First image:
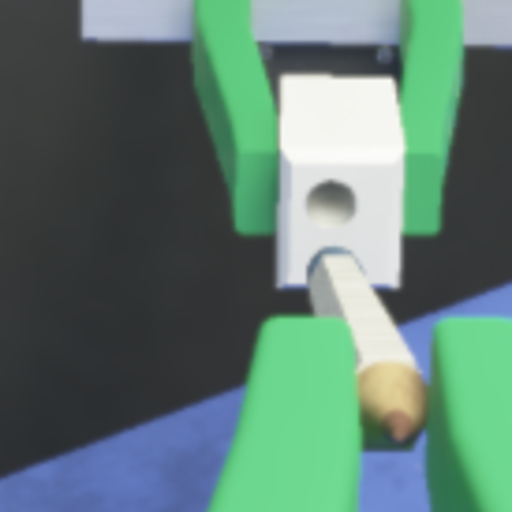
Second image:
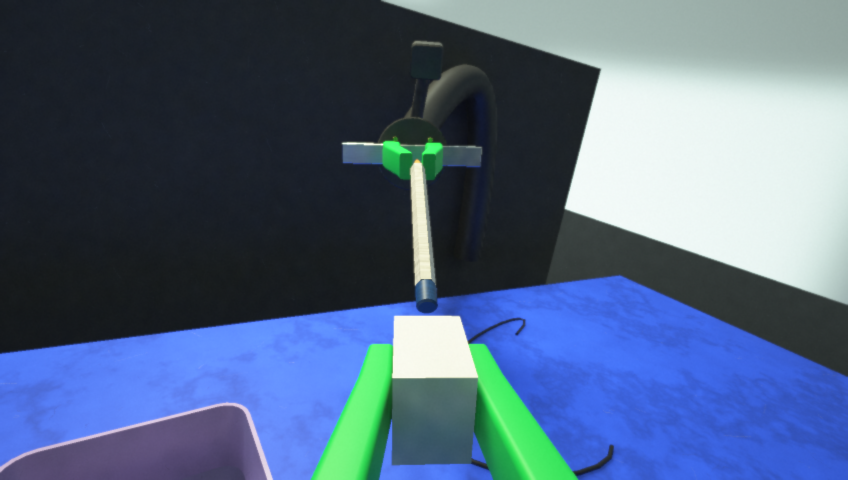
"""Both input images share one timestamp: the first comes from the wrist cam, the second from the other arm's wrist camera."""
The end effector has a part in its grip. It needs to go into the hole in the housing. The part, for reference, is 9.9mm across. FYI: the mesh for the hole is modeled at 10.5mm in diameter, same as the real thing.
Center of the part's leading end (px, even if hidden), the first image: [333, 273]
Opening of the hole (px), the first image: [331, 204]
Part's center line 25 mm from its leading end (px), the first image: [339, 288]
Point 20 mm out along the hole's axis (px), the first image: [333, 252]
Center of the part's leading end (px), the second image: [427, 307]
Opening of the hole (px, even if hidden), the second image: [431, 339]
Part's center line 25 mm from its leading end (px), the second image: [424, 269]
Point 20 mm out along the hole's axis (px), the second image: [427, 316]
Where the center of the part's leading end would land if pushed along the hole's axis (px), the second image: [431, 339]
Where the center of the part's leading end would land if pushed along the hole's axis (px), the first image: [329, 204]
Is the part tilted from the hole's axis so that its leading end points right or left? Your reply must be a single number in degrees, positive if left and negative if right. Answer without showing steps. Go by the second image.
3.2
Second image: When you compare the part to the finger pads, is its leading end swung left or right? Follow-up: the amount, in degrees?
0.3° right
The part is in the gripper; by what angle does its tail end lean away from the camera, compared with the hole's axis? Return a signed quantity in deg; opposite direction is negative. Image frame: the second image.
-22.4
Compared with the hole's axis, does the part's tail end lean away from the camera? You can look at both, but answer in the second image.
No
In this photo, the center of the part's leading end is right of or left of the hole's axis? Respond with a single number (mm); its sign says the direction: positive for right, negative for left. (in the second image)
0.3
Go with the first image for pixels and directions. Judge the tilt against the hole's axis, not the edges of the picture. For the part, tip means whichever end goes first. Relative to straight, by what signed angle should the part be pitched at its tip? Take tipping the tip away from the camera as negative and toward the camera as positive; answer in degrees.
+22.5°
